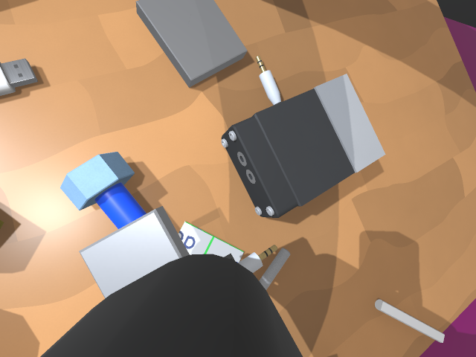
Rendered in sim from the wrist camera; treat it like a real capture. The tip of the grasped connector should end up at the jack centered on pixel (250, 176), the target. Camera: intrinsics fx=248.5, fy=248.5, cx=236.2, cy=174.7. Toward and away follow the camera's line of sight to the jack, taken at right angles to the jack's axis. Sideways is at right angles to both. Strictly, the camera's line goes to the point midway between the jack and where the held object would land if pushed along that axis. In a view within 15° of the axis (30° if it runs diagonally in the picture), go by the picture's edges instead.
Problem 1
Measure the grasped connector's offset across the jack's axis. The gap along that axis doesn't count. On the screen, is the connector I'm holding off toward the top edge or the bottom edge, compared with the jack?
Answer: bottom

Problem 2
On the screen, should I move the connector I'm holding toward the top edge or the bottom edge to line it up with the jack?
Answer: top
